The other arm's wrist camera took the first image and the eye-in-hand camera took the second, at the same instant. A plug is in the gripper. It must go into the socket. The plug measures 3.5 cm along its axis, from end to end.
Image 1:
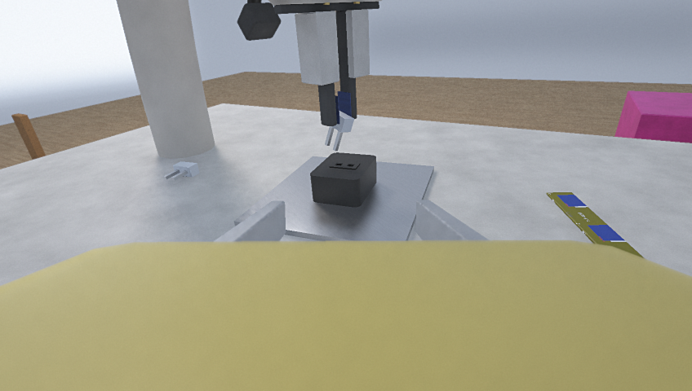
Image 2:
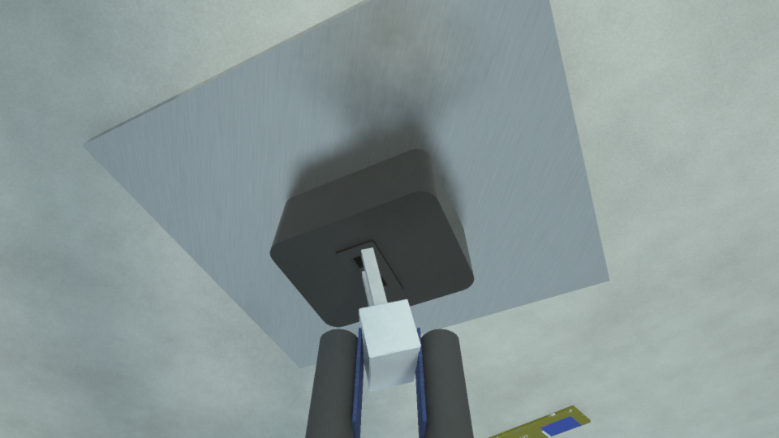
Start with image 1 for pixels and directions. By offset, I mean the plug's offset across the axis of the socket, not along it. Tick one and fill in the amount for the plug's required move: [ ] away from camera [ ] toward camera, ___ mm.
Toward camera, 13.0 mm
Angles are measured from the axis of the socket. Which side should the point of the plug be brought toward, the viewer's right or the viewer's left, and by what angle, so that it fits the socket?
The viewer's right, 19°
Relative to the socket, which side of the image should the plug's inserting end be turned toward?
Right
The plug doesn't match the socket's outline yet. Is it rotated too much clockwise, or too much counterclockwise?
It's rotated too much clockwise.
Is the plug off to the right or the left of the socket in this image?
The left
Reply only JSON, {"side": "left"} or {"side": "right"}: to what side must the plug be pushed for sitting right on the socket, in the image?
{"side": "right"}
